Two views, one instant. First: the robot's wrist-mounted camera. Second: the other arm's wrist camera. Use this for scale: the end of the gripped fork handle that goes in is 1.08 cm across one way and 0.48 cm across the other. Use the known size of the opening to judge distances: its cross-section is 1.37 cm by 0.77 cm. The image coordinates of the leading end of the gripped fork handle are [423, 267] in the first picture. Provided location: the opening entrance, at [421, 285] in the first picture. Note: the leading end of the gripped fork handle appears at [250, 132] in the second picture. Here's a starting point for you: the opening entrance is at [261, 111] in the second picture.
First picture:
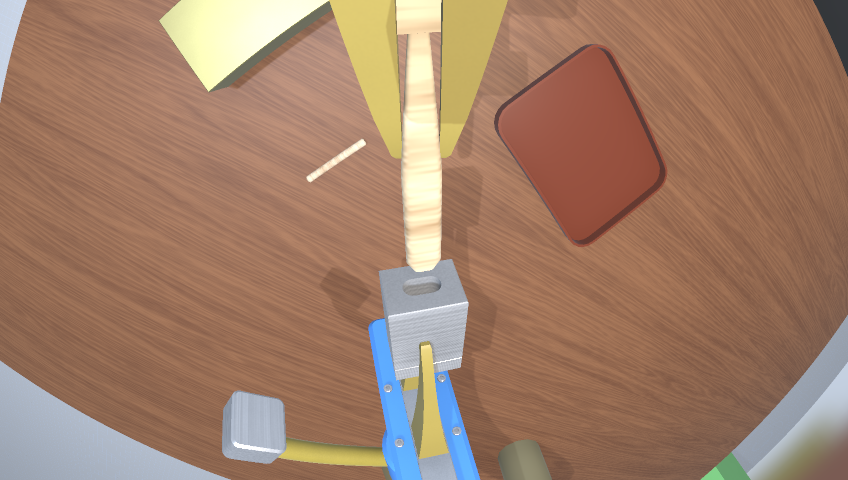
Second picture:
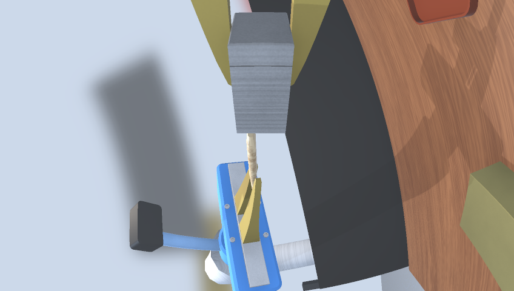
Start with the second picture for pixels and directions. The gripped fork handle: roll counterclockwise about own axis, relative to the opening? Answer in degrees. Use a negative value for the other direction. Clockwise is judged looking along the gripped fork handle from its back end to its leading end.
0
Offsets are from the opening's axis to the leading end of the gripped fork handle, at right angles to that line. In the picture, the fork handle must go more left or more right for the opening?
More right
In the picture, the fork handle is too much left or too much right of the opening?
Too much left
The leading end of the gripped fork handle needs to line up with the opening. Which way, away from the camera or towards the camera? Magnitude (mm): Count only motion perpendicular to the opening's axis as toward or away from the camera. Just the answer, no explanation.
Away, 0.2 mm
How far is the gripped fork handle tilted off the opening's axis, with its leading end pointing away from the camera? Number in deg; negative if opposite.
0
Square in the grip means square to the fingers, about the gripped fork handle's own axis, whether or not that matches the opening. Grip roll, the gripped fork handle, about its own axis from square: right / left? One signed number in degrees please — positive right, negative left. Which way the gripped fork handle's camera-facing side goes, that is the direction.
-12
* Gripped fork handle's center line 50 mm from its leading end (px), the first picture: [420, 121]
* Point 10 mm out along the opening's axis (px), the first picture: [421, 265]
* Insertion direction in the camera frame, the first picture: [0.01, 0.73, 0.68]
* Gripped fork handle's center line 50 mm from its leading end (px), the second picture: [253, 180]
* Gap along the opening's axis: 14.8 mm
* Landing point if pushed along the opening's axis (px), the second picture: [249, 112]
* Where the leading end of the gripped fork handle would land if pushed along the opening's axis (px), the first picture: [424, 297]
